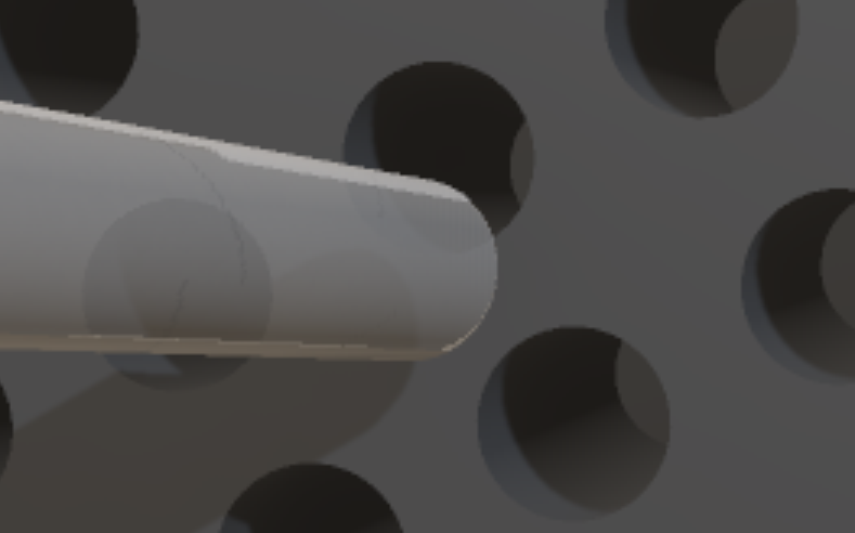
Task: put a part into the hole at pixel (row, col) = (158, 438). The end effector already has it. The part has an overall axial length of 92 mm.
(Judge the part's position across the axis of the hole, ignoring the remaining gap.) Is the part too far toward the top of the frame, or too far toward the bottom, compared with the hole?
Too far toward the bottom
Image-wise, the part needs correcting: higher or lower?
Higher
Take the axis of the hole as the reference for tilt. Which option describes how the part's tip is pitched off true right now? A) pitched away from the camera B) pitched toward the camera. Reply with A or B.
B
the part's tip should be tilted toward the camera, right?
no
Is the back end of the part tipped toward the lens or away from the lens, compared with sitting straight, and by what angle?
Away from the lens, 11°
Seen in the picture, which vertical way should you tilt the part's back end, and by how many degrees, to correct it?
Down, 5°
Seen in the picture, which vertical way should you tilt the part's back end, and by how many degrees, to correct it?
Down, 5°
